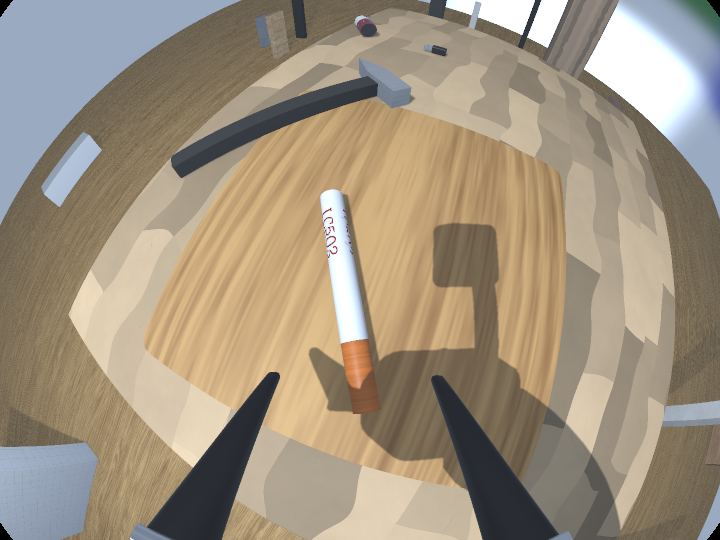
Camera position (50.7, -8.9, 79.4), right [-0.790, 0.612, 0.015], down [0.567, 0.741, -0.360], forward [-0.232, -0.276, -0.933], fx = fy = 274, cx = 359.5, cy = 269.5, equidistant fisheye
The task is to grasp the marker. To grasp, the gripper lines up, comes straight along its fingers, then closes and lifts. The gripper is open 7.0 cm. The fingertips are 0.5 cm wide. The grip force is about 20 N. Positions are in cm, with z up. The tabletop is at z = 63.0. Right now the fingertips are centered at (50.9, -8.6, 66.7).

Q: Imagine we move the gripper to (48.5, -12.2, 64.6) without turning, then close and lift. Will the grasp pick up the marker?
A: No
